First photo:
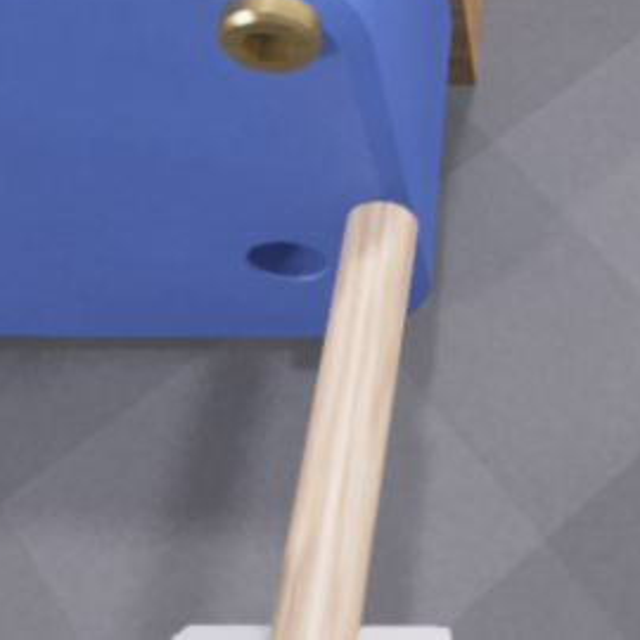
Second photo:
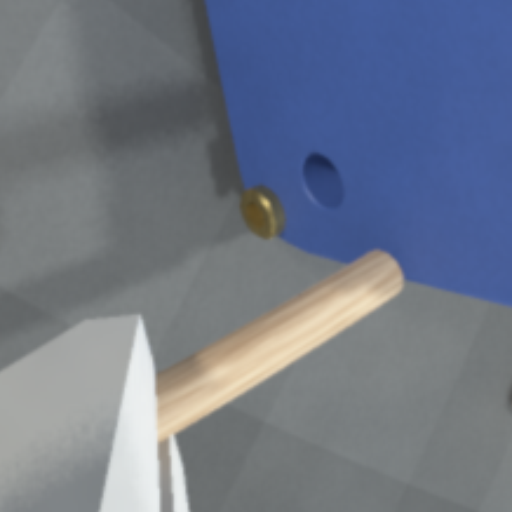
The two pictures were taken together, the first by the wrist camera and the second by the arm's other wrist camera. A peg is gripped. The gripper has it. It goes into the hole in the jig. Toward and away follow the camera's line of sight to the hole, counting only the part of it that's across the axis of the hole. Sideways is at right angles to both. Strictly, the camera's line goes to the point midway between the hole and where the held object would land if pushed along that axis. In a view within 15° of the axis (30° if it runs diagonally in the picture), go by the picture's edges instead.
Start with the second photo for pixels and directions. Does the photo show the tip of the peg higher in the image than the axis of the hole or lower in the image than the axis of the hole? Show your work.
Tip at [385, 271], hole at [321, 181]
Gap along the axis ≈ 0.4 mm
Pushed straight in, it lands at [388, 270]
Its miss has a component of 109.4 px toward the bottom of the picture
Scale that way ≈ 9.4 px/mm
Offset = 109.4 / 9.4 = 11.6 mm
Answer: lower

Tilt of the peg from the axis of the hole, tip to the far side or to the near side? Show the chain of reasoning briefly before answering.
If it were straight, the peg would be seen about 53° from end-on
It's seen about 48° from end-on
Its tail end leans 53 - 48 = 5° to the near side, so its tip points to the far side
Answer: far side

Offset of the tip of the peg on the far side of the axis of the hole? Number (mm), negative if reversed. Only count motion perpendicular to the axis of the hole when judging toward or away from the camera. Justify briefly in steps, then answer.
The second photo: tip at [385, 271], hole at [321, 181]
The first photo: tip at [383, 217], hole at [288, 262]
Let g be the gap along the axis, d the offset away from the second photo's camera, and s the offset downward in the second photo
s ≈ 11.6 mm
In the second photo it looks -1.9 mm out along the axis: 0.81 g + 0.59 d - 0.04 s = -1.9
In the first photo it looks 6.5 mm across the axis (right is positive): 0.68 d + 0.73 s = 6.5
Solving: g = 0.3 mm, d = -2.9 mm
Answer: -2.9
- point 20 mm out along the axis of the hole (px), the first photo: [248, 515]
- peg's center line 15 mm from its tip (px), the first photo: [353, 402]
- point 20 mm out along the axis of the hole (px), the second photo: [169, 252]
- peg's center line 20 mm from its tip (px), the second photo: [248, 355]
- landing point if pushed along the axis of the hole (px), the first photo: [384, 213]

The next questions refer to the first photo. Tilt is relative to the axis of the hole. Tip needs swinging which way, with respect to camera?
Toward the camera.

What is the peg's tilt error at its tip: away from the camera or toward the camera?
The tip is off by 5° away from the camera.

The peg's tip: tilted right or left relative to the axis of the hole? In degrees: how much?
right, 3°
